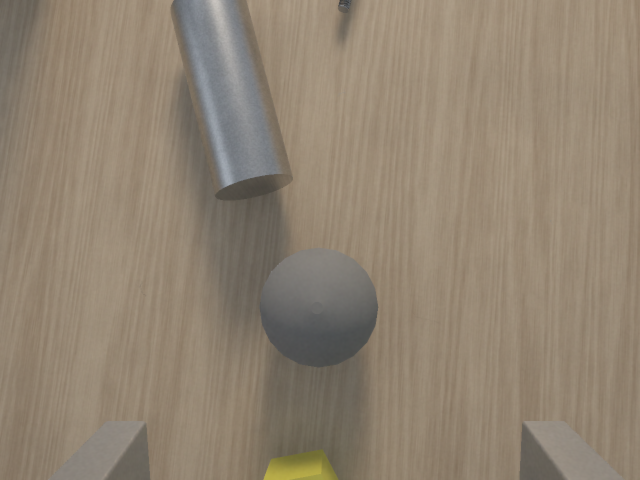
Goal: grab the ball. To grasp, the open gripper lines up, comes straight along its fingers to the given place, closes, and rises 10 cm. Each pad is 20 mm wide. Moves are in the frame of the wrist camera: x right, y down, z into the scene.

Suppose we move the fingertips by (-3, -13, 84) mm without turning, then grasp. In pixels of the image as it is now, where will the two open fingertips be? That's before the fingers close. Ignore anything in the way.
(220, 326) and (420, 325)

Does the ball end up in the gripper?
No.
